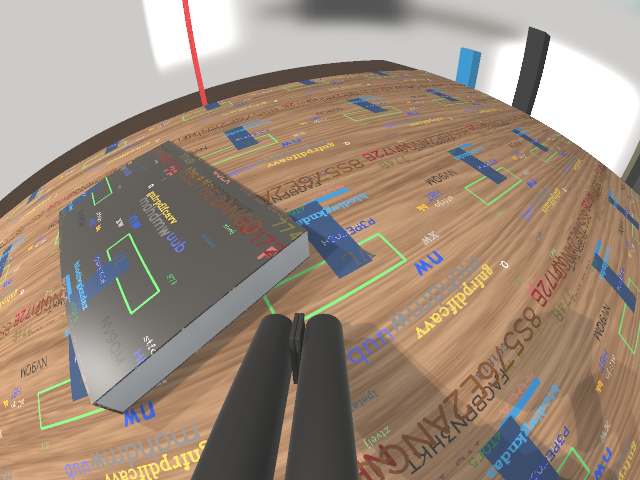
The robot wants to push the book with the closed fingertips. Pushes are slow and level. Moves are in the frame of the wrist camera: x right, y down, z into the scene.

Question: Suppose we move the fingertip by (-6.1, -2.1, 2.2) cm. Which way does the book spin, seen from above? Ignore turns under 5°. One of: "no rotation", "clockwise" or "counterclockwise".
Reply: no rotation

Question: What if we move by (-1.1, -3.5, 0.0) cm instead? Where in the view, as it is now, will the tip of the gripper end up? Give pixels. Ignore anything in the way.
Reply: (270, 241)

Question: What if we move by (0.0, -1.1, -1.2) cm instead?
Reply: (297, 317)

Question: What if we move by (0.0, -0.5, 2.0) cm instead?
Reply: (303, 308)
